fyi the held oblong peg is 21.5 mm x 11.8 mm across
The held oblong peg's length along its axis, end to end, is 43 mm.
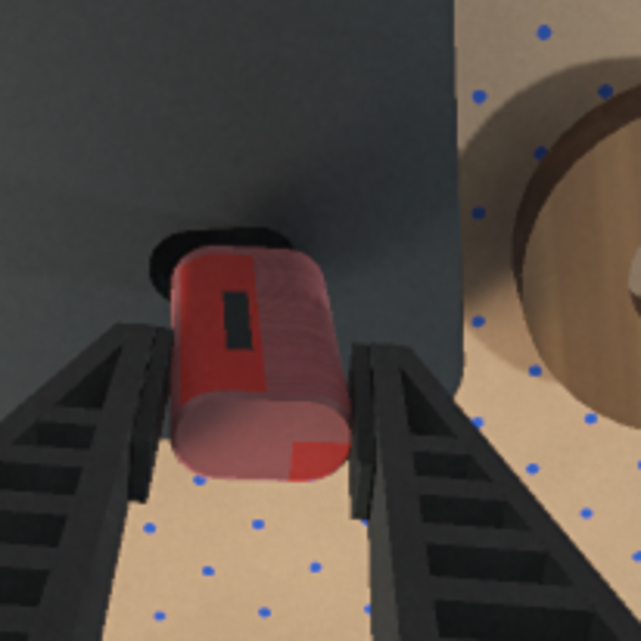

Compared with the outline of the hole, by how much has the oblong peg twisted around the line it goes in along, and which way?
Clockwise, 9°.
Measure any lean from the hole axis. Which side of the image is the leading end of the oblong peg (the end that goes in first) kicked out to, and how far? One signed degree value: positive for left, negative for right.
5°
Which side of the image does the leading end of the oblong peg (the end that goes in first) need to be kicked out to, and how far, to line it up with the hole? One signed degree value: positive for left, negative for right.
-5°
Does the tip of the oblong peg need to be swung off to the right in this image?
Yes.
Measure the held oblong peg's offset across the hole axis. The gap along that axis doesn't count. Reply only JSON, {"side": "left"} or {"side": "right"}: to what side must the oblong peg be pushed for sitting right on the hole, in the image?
{"side": "left"}
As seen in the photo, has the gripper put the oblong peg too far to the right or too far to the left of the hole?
It has put it too far to the right.
